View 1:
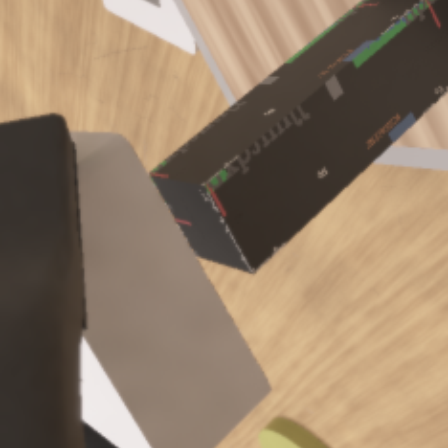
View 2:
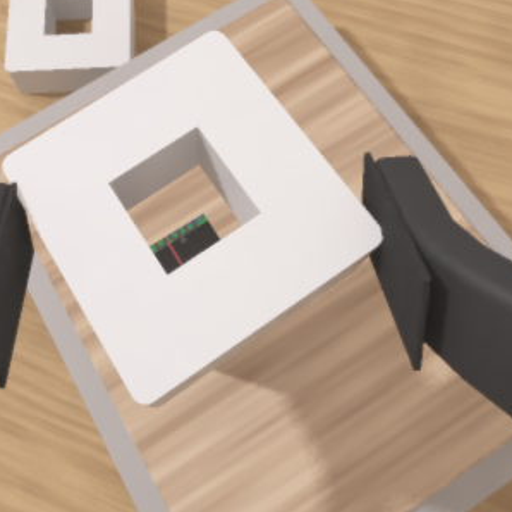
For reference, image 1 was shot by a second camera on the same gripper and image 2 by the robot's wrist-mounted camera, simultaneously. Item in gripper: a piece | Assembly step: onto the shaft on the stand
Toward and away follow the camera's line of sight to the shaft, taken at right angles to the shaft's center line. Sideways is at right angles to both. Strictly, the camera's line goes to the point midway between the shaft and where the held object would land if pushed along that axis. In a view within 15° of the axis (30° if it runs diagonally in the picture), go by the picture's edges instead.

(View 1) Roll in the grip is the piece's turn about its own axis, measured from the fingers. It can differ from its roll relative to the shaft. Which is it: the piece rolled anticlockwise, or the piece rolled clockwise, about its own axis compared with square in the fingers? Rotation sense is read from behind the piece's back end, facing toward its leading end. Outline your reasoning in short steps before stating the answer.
Across its leading end, its midline runs from (57, 129) to (189, 352)
Square in the fingers, that would run from (97, 147) to (147, 322)
So it's rolled about 30° anticlockwise
So: Anticlockwise
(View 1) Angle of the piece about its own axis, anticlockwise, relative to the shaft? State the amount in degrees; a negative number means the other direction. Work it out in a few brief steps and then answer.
Across its leading end, its midline runs from (57, 129) to (189, 352)
Matched to the shaft, that would run from (59, 129) to (187, 351)
So it's rolled about 2° anticlockwise
So: 2
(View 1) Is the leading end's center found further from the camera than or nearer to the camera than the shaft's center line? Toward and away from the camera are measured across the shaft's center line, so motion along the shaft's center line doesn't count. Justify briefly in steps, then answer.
Leading end at (124, 243), shaft at (196, 222)
Gap along the axis ≈ 11.3 mm
Pushed straight on, it lands at (170, 204)
Its miss has a component of 8.2 px further from the camera
Scale that way ≈ 2.27 px/mm
Offset = 8.2 / 2.27 = 3.6 mm
So: Further
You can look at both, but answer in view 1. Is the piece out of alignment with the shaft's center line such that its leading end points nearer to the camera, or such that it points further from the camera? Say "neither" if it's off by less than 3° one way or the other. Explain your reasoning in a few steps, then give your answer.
If it were straight, the piece would be seen about 71° from end-on
It's seen about 71° from end-on
Its back end leans 71 - 71 = 0°
So: neither
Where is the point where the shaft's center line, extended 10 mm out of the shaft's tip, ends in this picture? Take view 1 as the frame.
(155, 258)
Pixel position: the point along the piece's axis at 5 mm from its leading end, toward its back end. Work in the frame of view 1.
(103, 260)
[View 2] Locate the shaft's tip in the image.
(190, 272)
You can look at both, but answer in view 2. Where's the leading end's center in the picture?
(186, 228)
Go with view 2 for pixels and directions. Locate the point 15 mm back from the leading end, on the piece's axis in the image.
(184, 207)
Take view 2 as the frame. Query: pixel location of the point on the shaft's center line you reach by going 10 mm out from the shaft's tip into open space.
(189, 263)
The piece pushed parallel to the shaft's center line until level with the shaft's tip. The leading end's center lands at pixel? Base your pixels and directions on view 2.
(188, 241)
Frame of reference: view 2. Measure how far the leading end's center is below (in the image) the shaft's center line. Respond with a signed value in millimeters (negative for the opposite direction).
-6.3
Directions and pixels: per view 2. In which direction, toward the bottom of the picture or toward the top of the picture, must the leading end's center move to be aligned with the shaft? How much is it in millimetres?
6.3 mm down
